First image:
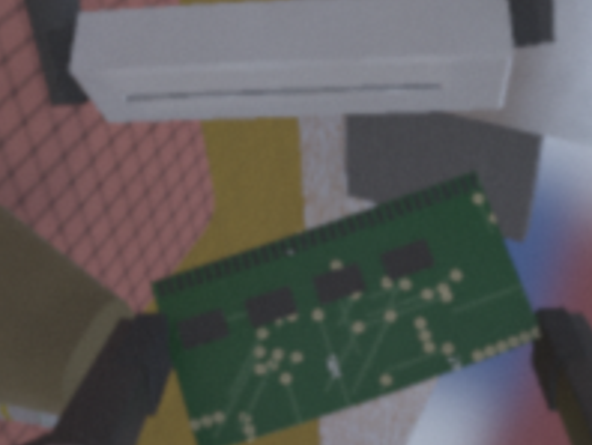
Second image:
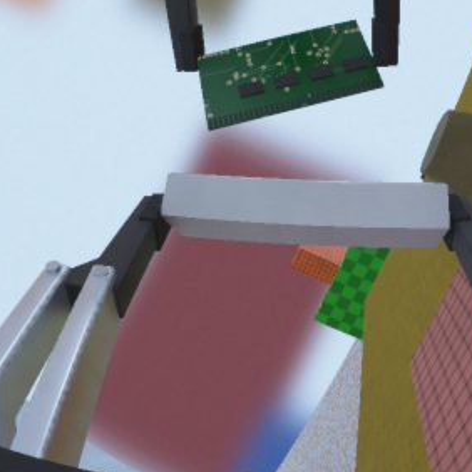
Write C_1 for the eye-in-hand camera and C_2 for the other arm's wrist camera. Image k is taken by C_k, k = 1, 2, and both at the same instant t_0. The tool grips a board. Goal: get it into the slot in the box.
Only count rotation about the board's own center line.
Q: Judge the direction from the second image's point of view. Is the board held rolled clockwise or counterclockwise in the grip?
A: clockwise
